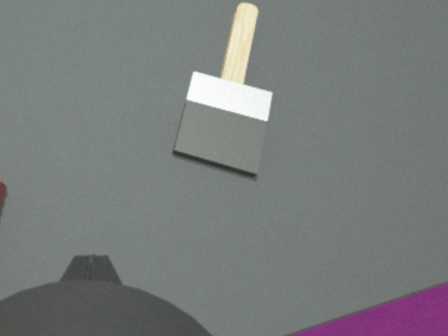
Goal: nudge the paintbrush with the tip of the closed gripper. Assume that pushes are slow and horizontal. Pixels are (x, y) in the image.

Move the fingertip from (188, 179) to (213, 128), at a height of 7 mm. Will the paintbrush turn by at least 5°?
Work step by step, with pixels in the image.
In the image, it goes mostly up.
The center of mass is at (227, 97).
The push's line passes through the center of mass.
Pushing up, through the center of mass, slides it with almost no turn.
Answer: No.
